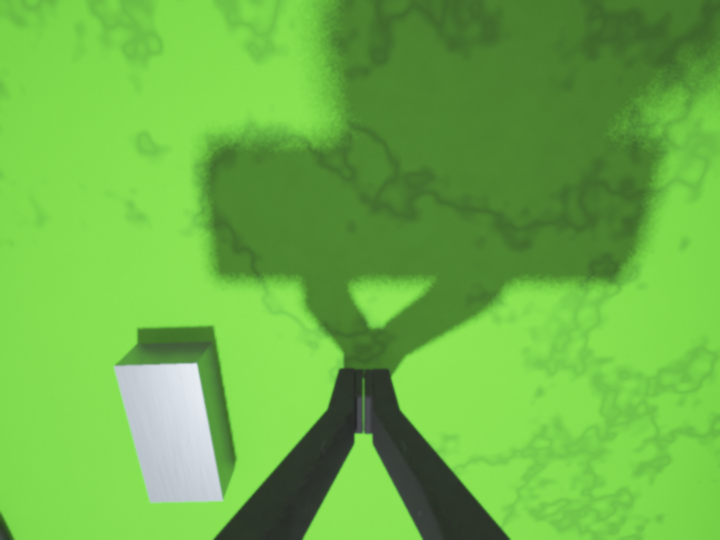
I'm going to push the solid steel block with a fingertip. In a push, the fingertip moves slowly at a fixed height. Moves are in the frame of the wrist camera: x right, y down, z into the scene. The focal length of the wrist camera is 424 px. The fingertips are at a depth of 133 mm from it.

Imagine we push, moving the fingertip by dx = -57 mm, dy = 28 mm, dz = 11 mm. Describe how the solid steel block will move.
It slides, and turns clockwise by about 30° (seen from above).
